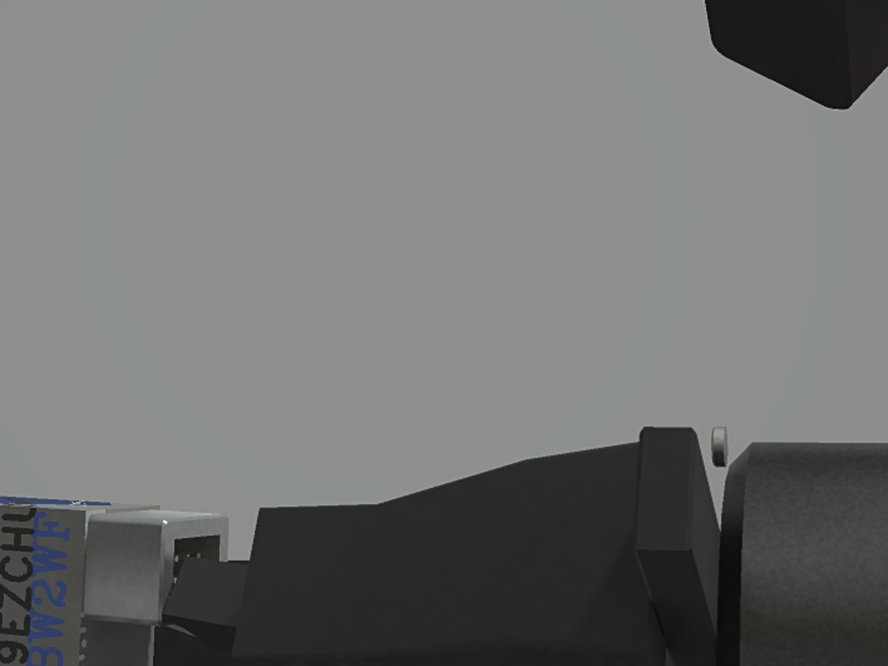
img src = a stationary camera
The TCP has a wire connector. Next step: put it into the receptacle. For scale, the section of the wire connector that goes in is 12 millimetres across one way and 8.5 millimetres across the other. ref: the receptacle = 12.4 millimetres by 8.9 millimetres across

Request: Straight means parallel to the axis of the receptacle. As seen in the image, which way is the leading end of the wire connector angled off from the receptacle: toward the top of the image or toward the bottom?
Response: top

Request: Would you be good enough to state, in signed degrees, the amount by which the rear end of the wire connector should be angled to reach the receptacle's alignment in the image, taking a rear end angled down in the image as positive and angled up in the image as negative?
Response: -3.3°

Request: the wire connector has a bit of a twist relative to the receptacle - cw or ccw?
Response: cw

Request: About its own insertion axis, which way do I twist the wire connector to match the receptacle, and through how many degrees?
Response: Counterclockwise, through 27.1 degrees.

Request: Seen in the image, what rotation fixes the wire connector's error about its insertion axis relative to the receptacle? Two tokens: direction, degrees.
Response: anticlockwise 27.1

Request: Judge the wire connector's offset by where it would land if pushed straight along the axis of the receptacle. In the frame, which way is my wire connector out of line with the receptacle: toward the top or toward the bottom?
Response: bottom

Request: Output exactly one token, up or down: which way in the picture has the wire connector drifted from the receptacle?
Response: down

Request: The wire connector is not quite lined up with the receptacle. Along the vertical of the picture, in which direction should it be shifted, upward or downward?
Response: Upward

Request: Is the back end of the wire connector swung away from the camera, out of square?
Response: No

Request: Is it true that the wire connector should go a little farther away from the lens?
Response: Yes

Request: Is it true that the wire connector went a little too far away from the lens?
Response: No

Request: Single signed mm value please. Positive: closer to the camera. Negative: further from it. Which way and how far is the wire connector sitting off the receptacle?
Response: 1.2
